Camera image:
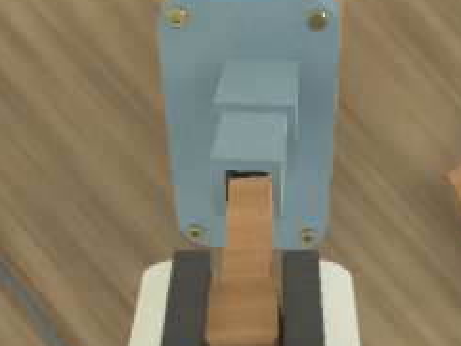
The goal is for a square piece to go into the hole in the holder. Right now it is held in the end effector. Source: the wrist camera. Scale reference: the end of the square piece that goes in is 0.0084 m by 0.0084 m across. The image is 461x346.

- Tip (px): (251, 192)
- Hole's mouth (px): (246, 189)
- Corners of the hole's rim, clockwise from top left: (224, 170), (268, 171), (268, 208), (226, 206)
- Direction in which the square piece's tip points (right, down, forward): [0.00, -0.70, 0.72]
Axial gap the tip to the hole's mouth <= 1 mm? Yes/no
Yes
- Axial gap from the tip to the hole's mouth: 0.6 mm
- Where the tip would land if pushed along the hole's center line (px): (251, 190)
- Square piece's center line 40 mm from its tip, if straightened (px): (229, 325)
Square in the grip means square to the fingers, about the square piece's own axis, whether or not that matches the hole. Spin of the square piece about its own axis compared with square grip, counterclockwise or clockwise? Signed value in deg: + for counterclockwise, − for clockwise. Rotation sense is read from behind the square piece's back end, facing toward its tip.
5
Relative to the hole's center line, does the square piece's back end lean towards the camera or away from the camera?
Away
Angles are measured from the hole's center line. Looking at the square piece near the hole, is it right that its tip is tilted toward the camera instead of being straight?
Yes
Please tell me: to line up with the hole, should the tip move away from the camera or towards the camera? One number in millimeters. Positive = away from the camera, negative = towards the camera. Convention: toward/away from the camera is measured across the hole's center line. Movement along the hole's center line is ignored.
-0.2
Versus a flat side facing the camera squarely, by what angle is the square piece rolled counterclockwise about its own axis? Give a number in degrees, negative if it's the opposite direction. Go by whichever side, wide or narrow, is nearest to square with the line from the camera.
7
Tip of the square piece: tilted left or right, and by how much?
Left by 4°
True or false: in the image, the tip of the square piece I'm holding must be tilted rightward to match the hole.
True
